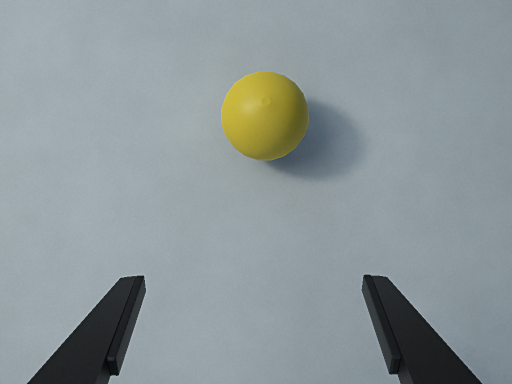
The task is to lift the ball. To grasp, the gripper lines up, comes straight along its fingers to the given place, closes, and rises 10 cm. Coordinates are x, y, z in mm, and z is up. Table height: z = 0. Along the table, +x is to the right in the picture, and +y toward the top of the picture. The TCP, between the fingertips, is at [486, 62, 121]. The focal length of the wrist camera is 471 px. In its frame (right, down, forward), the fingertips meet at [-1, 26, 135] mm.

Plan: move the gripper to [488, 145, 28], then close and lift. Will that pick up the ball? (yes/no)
yes

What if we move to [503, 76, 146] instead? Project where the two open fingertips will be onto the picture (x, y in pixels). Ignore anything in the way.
[194, 225] and [455, 224]
